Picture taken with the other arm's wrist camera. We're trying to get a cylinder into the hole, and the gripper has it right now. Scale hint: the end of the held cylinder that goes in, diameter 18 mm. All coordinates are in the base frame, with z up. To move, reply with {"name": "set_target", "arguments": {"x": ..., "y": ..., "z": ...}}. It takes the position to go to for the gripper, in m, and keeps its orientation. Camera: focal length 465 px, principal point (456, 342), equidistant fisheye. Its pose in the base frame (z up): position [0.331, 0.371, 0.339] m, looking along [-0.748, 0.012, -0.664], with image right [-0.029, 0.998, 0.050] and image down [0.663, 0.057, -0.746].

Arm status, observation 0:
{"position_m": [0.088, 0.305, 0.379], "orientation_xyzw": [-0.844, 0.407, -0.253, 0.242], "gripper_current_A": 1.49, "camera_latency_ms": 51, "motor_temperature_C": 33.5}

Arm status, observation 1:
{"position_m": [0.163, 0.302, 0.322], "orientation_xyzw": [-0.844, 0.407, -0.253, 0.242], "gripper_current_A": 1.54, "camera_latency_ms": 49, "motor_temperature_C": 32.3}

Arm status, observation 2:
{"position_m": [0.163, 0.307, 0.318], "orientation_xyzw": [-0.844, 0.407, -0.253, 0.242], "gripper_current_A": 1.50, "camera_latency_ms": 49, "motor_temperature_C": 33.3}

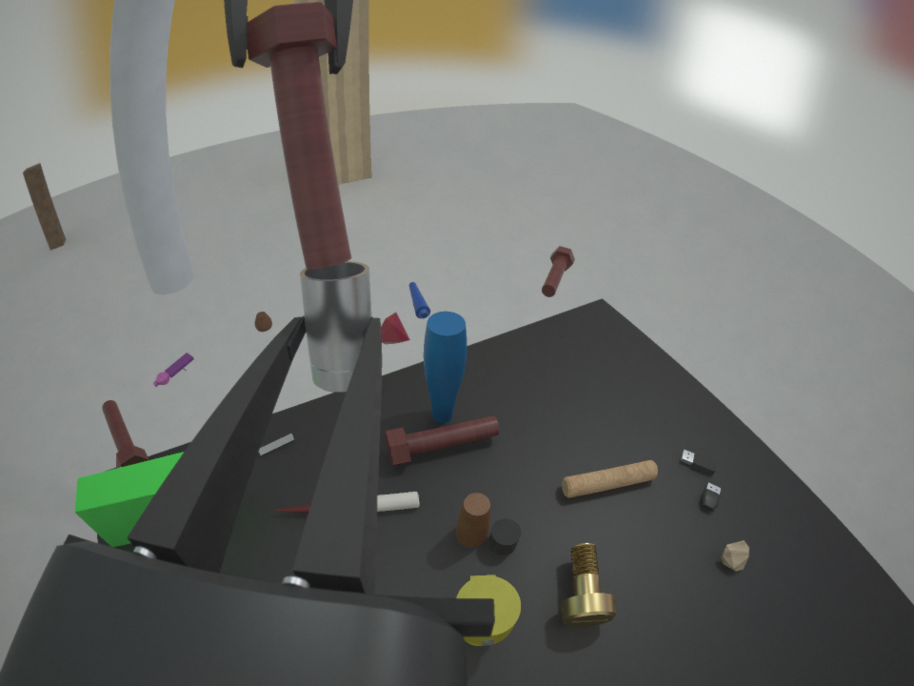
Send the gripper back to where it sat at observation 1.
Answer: {"name": "set_target", "arguments": {"x": 0.163, "y": 0.302, "z": 0.322}}
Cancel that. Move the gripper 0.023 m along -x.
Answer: {"name": "set_target", "arguments": {"x": 0.140, "y": 0.307, "z": 0.318}}
